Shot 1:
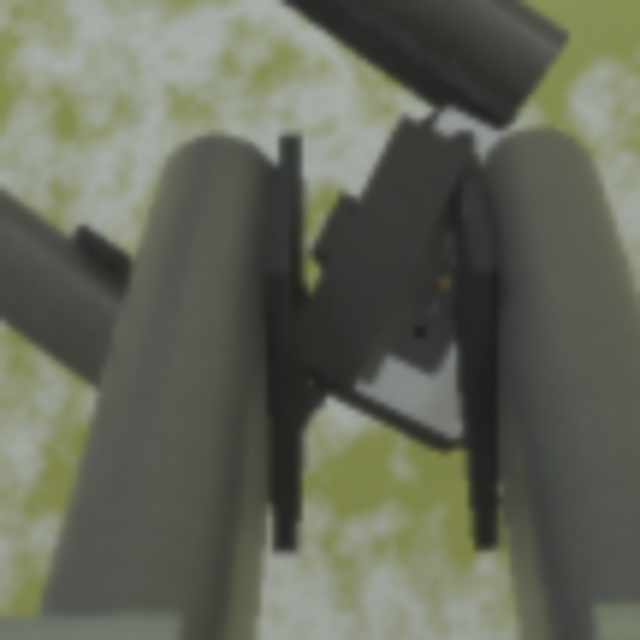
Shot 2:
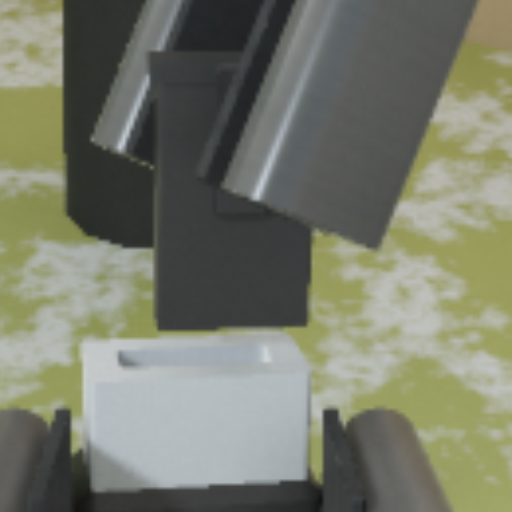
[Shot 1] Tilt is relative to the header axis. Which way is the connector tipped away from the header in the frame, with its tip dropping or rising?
dropping
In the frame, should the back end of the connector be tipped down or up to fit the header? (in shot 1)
down
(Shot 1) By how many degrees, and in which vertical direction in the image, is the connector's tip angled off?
2° down
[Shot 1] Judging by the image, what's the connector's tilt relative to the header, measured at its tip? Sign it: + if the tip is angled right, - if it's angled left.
3°
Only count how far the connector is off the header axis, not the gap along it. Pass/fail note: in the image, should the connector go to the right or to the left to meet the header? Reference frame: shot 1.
To the right
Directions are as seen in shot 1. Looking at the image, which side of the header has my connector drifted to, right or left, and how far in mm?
Left, 4.7 mm
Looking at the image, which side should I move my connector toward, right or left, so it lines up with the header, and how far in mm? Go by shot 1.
Right, 4.7 mm
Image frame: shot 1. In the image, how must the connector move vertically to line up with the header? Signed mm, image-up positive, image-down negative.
+1.0 mm
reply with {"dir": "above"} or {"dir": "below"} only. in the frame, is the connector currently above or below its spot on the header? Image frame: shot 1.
{"dir": "below"}
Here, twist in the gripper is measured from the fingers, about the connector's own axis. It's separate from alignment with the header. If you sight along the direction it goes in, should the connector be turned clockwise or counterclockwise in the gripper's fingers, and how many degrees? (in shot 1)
Counterclockwise, 29 degrees
